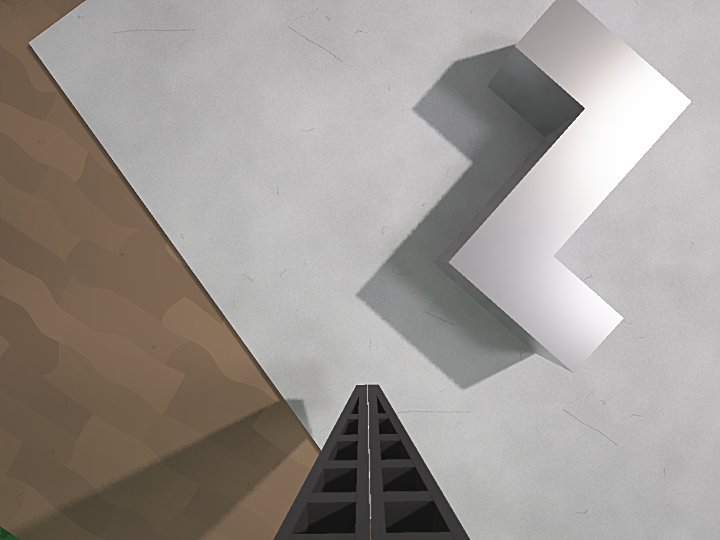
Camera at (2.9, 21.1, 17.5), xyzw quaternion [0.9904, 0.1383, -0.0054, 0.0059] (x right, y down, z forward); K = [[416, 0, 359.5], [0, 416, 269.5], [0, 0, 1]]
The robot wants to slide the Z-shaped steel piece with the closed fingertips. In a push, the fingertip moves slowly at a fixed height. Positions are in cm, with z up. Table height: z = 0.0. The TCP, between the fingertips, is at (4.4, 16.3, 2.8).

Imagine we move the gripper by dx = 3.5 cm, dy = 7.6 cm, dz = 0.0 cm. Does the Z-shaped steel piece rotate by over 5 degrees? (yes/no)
no

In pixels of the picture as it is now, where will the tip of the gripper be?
(522, 229)
